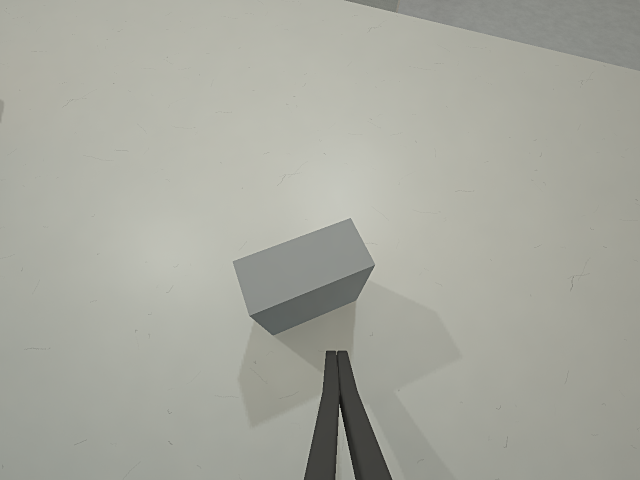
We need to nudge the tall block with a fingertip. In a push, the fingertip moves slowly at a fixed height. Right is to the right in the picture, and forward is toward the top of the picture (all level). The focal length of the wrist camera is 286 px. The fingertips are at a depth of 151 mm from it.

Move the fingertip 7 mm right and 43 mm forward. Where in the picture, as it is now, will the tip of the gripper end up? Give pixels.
[346, 280]

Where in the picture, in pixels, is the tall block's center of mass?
[306, 284]

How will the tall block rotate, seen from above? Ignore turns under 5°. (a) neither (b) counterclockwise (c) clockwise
b

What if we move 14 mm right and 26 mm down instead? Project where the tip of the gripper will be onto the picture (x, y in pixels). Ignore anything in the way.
[356, 360]
